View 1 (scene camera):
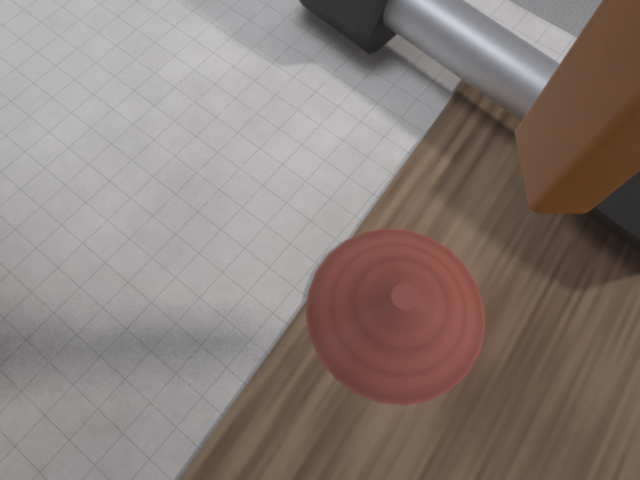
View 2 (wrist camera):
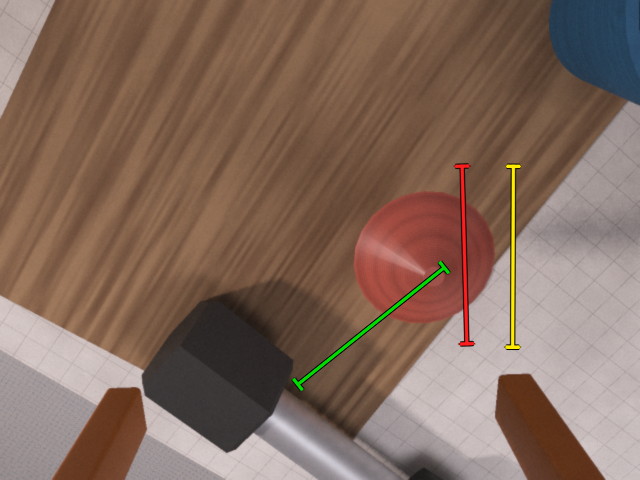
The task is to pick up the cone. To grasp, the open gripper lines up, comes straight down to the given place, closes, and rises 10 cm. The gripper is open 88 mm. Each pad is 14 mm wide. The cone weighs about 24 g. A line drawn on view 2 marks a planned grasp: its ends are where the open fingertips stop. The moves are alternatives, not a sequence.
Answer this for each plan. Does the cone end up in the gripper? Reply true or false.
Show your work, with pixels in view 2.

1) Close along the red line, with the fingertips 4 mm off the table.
Open fingertips: [462, 166] and [466, 343]
Way in: clear.
The fingers overlap it by 11 mm from their tips.
They meet a corner or a slope.
That's too steep for friction to hold.
Answer: false

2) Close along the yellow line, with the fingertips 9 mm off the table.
Open fingertips: [513, 166] and [512, 347]
Way in: clear.
Between the pads: nothing. They close 8 mm short of it.
Answer: false
